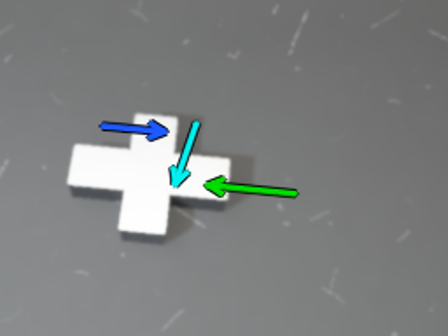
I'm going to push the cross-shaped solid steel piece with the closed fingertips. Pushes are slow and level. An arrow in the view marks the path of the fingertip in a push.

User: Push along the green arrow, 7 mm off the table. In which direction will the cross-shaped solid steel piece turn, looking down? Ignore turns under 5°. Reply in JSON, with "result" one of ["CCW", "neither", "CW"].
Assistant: {"result": "neither"}
